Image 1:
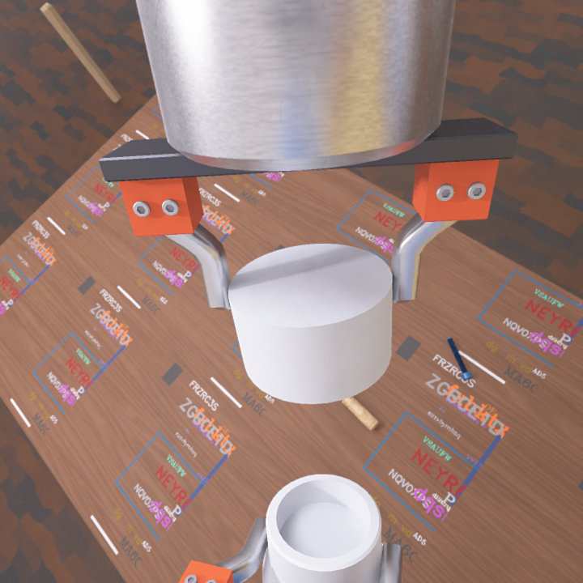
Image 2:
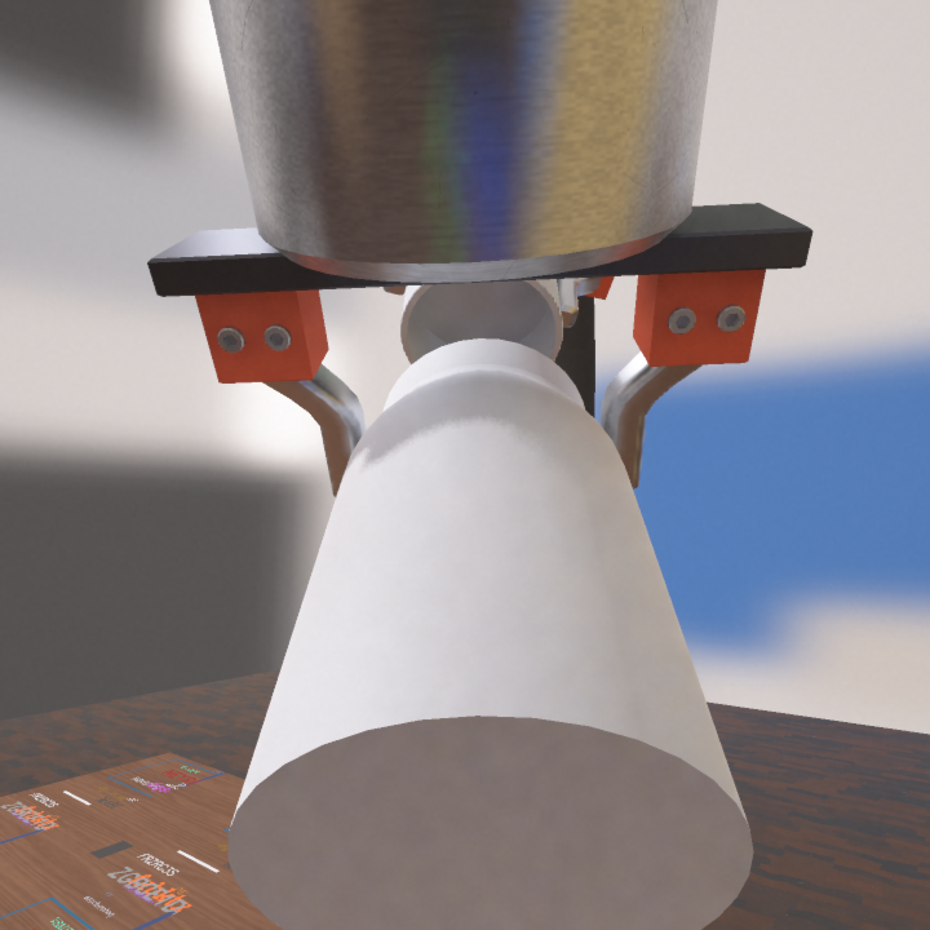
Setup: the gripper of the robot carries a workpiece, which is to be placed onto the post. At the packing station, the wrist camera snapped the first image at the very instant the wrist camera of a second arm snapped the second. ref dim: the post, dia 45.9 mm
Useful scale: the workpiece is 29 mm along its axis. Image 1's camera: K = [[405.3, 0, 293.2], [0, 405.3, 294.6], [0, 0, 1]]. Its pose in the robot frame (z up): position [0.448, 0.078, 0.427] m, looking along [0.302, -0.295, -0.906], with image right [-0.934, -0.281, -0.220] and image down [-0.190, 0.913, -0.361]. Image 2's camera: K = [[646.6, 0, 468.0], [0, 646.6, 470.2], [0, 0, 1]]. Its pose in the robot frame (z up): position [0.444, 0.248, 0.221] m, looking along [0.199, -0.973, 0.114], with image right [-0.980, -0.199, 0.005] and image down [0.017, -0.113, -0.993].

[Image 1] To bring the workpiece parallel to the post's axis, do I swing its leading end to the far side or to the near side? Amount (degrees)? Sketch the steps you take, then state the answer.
If it were straight, the workpiece would be seen about 64° from end-on
It's seen about 51° from end-on
Its tail end leans 64 - 51 = 13° to the near side, so its leading end points to the far side
Answer: near side, 13°
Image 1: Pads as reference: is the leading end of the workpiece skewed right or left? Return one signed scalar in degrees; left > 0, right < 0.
-3
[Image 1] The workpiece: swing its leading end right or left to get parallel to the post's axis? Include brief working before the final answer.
Leading end at [316, 349]
20 mm back along its center line: [311, 302]
If it were straight, that would be at [314, 296]
The difference has a component of 2.9 px left
At about 2.97 px/mm, that's 2.9 / 2.97 = 1.0 mm
Its tail end leans asin(1.0 / 20) = 3° that way, so its leading end points right
Answer: left
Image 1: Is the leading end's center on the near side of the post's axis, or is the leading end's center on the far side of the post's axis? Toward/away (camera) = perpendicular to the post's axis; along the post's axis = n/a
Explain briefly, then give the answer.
Image 1: leading end at [316, 349], post at [322, 514]
Image 2: leading end at [481, 337], post at [483, 433]
Let g be the gap along the axis, d the offset away from image 1's camera, and s the offset to the right in image 1
s ≈ 0.6 mm
In image 1 it looks 51.9 mm out along the axis: 0.68 g + 0.73 d = 51.9
In image 2 it looks 30.9 mm out along the axis: 0.5 g - 0.85 d - 0.19 s = 30.9
Solving: g = 70.8 mm, d = 5.2 mm
Answer: far side
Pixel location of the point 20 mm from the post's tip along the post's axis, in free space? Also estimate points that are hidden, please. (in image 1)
[320, 474]
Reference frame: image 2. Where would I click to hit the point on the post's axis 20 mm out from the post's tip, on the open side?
[483, 394]
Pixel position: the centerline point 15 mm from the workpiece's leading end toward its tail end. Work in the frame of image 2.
[481, 310]
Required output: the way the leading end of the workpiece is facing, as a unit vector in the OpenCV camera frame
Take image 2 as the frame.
[-0.01, 0.73, -0.68]
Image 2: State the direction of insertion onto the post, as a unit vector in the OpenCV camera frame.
[-0.02, 0.55, -0.84]
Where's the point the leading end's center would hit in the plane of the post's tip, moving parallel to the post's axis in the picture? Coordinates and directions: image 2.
[481, 452]
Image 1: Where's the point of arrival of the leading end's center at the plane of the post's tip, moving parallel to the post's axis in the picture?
[323, 504]
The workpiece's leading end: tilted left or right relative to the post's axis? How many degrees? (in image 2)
0°
